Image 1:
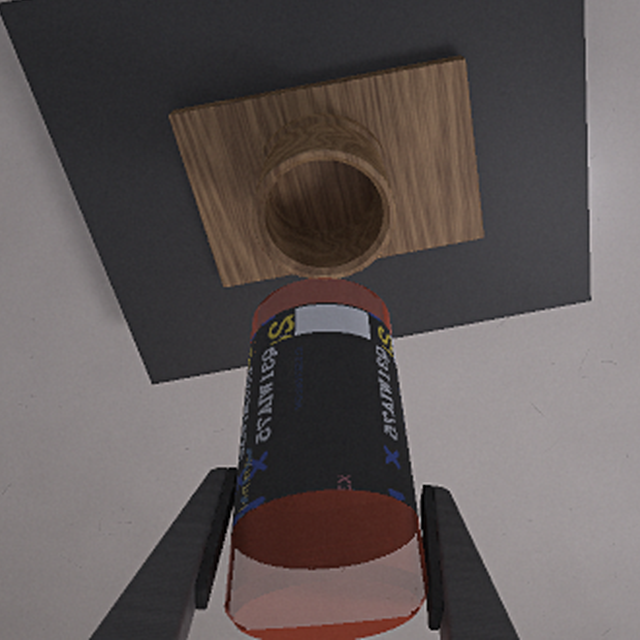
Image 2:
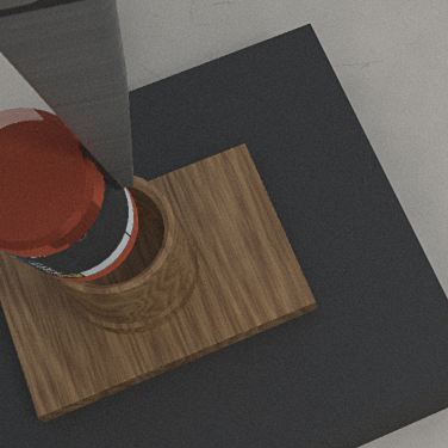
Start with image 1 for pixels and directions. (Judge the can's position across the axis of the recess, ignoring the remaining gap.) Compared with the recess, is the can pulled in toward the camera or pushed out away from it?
Pushed out

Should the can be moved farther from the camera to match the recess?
No

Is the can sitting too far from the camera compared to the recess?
Yes

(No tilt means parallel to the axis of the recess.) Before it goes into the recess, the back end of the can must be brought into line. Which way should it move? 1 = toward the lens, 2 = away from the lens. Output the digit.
1

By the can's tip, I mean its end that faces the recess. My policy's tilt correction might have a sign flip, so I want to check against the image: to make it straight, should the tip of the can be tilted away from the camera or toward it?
The tip should be tilted away from the camera.

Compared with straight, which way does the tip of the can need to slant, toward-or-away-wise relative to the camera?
Away from the camera

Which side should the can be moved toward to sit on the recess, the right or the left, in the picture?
right

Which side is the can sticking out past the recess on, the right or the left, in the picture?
left
